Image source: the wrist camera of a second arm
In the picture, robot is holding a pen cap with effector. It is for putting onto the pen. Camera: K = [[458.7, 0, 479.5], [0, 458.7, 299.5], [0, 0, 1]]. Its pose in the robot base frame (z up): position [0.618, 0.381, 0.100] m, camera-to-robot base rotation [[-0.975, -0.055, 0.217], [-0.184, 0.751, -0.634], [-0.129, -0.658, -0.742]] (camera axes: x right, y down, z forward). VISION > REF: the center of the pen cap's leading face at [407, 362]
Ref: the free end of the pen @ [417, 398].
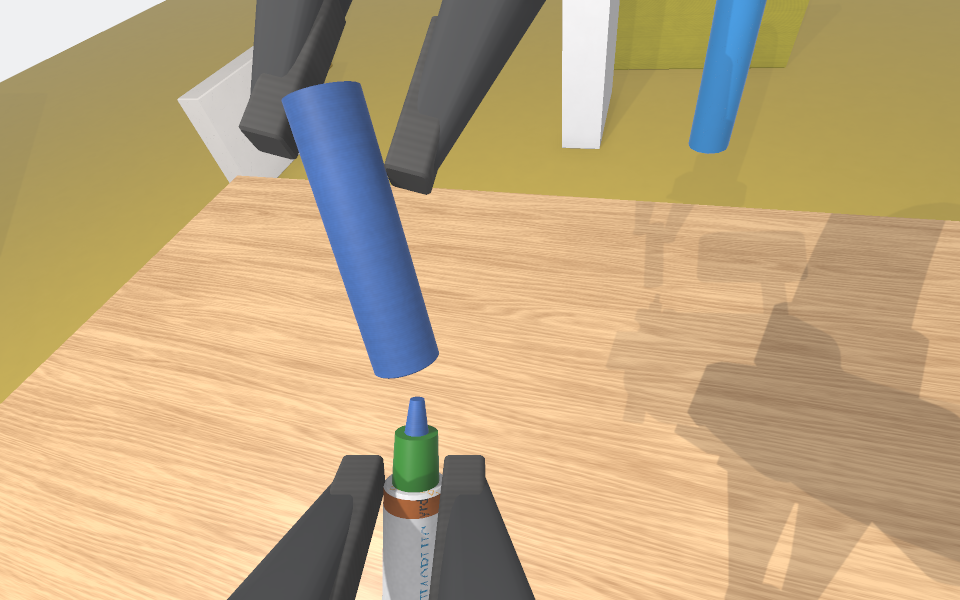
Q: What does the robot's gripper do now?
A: Tilt the pen cap's rear end 17 deg to the right and 8 deg further from the camera, pivoting on its leading end. Move the pen cap 2.1 mm to the right and 4.6 mm nearer to the camera. Then push it straight on.

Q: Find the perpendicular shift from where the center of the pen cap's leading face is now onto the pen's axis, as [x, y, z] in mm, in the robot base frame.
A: [-3.6, 2.6, 2.4]

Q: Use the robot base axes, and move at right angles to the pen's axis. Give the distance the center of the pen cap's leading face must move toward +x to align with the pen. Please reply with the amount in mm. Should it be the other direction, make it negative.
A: -3.6

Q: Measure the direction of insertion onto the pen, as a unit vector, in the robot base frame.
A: [0.00, 0.69, -0.73]

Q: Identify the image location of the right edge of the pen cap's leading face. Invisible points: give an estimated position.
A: [439, 353]

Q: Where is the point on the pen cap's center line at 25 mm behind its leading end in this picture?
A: [369, 242]

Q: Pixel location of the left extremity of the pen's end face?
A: [409, 399]

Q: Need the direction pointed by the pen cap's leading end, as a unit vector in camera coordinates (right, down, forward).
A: [0.24, 0.93, 0.28]

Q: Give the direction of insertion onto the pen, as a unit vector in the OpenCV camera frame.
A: [-0.03, 0.99, 0.11]

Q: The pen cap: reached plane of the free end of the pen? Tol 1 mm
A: no

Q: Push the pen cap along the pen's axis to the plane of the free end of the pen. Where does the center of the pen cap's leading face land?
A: [406, 391]

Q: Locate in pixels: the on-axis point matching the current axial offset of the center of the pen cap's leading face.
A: [417, 368]

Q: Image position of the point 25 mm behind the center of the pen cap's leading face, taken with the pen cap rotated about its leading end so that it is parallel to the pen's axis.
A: [409, 236]
